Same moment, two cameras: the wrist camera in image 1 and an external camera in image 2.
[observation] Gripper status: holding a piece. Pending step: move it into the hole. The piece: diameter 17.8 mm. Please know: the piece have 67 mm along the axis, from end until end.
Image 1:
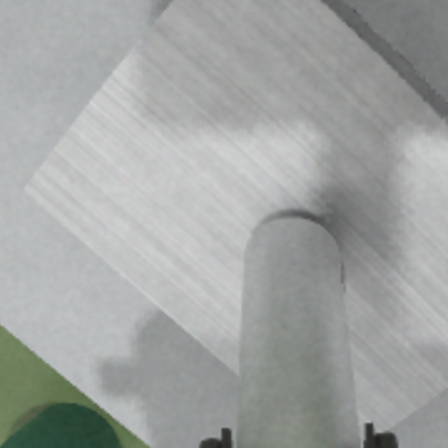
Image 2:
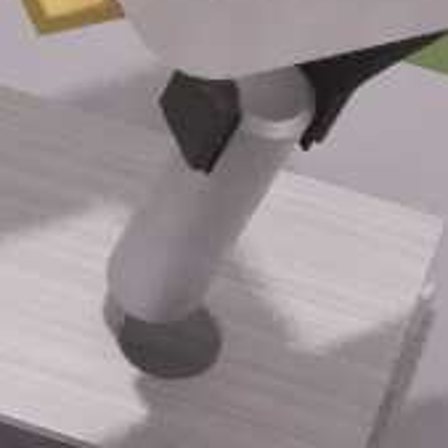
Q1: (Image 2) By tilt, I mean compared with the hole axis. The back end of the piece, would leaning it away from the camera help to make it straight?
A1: Yes
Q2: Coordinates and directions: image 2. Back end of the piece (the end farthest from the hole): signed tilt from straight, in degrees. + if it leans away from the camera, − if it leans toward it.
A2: -5°
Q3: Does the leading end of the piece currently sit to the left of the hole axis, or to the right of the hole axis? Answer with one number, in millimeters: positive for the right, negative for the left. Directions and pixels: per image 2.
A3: -4.3
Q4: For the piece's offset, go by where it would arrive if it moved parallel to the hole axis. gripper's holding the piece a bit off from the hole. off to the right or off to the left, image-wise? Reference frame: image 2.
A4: to the left
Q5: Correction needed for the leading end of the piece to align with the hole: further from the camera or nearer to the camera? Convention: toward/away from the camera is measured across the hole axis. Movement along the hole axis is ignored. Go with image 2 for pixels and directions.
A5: nearer
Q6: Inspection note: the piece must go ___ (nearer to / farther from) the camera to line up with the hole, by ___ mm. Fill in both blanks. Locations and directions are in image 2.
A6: Nearer to, 6.8 mm
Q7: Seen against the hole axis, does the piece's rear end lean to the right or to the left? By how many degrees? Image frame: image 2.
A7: right, 14 degrees
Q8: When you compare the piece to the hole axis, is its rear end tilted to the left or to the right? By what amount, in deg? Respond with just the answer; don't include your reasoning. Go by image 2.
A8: right, 14 degrees
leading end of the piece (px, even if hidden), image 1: (291, 251)
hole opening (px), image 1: (297, 279)
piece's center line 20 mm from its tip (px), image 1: (293, 318)
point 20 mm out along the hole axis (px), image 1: (280, 327)
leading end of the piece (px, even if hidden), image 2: (150, 285)
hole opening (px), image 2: (170, 335)
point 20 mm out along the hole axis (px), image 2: (177, 267)
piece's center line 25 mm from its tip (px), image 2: (192, 214)
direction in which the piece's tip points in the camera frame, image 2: [-0.25, 0.58, 0.77]
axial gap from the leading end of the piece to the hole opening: 5.0 mm
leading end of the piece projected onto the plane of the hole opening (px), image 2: (149, 301)
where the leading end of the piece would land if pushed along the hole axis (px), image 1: (295, 241)
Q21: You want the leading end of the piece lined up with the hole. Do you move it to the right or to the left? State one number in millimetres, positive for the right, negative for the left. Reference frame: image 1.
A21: 3.0
